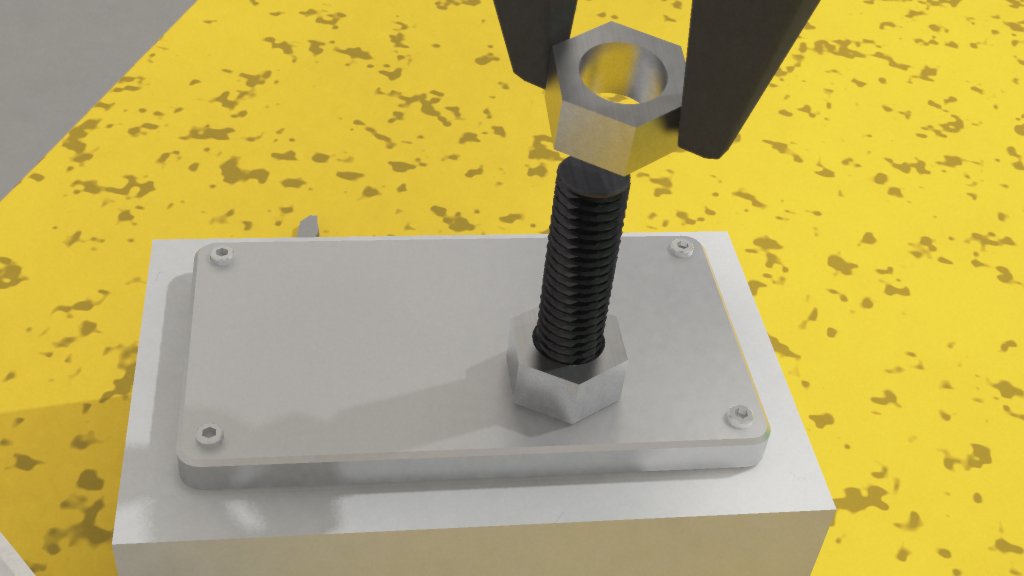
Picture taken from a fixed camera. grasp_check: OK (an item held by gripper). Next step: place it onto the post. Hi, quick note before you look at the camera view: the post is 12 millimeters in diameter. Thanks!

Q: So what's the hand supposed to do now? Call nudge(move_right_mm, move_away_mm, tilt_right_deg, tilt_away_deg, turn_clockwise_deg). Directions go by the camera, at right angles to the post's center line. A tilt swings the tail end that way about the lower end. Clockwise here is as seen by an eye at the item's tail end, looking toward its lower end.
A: nudge(-1.5, 2.4, -2, 10, 0)
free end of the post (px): [594, 172]
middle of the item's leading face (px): [612, 123]
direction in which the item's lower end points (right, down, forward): [-0.09, 0.61, 0.79]
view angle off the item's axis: 46 degrees
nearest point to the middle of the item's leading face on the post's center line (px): [603, 113]
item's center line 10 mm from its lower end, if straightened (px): [621, 65]
